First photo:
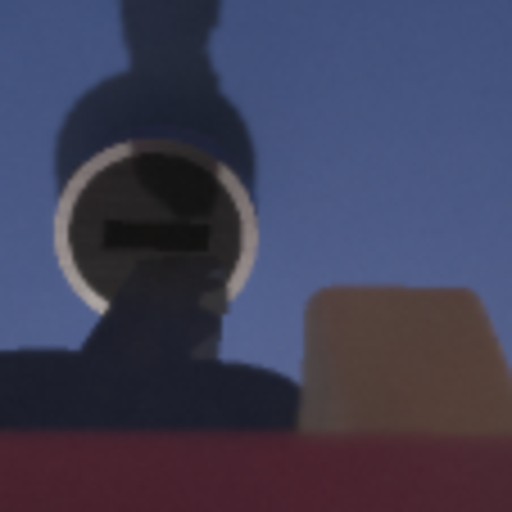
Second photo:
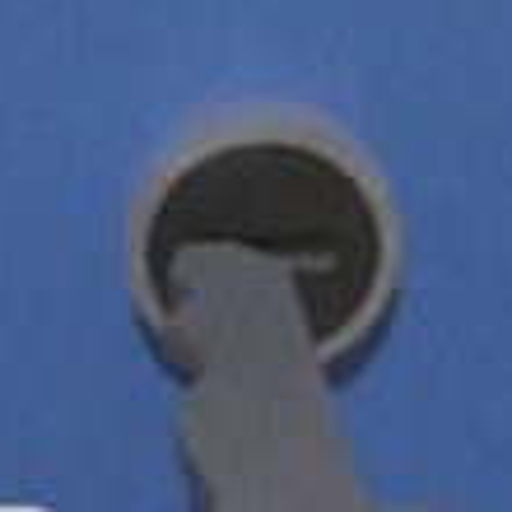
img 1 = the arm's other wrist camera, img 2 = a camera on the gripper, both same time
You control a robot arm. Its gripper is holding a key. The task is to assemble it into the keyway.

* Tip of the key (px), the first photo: (197, 268)
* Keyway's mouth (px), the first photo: (155, 236)
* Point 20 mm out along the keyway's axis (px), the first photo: (137, 318)
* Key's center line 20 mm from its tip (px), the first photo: (161, 333)
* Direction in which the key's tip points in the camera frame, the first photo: [0.20, -0.22, 0.96]
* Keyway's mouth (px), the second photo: (263, 252)
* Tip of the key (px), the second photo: (205, 258)
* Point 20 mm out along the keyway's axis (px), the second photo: (286, 395)
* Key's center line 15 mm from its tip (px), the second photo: (241, 384)
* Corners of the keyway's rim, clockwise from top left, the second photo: (189, 236), (336, 231), (336, 268), (190, 273)
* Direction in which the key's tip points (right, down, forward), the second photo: [-0.16, -0.53, 0.83]
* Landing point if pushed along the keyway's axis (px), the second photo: (203, 233)
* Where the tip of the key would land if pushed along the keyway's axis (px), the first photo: (199, 253)
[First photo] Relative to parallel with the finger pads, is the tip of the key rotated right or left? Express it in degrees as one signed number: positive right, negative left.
10
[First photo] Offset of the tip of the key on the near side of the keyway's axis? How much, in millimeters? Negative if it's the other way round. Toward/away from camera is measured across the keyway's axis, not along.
-0.9
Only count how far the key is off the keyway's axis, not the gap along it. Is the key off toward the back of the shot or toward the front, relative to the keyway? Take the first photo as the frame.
Toward the back
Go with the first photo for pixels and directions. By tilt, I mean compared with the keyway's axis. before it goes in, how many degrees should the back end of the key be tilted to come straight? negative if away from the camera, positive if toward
-4°
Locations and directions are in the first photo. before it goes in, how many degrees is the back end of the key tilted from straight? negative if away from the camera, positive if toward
+4°
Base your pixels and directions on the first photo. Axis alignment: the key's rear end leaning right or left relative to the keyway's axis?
Left
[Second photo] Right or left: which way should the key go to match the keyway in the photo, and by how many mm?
Right, 3.6 mm
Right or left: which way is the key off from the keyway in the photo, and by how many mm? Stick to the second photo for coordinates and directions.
Left, 3.6 mm
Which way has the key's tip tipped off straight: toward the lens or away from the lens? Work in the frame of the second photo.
Toward the lens, by 5°.
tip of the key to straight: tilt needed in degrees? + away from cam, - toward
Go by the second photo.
+5°
